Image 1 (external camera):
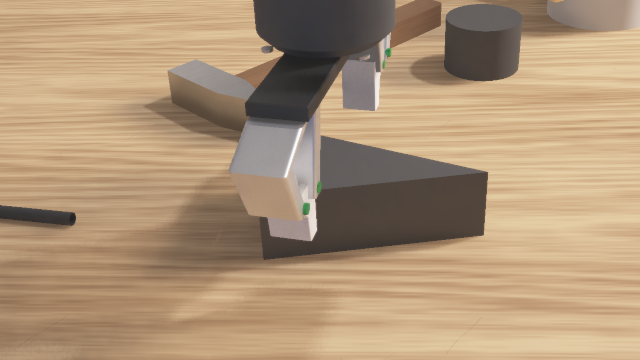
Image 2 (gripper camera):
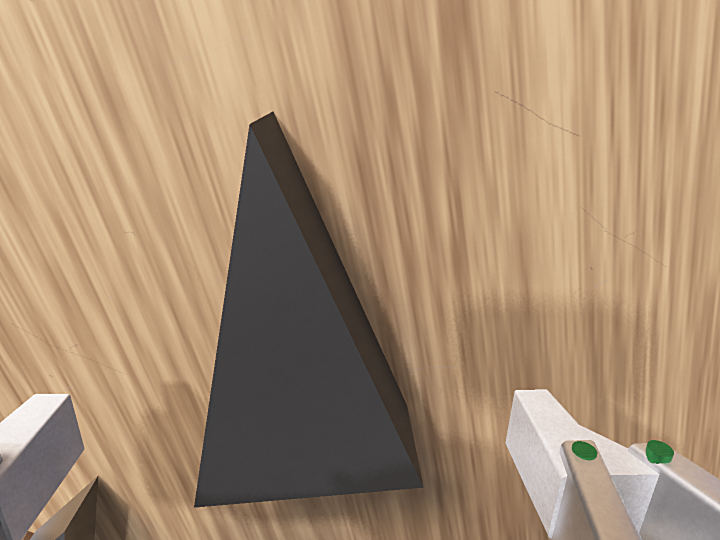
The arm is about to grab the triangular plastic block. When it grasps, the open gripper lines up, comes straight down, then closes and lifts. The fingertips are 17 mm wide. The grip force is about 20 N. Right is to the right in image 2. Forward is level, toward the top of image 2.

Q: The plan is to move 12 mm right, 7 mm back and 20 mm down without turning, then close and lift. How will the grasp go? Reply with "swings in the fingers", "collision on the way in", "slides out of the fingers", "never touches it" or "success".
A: success
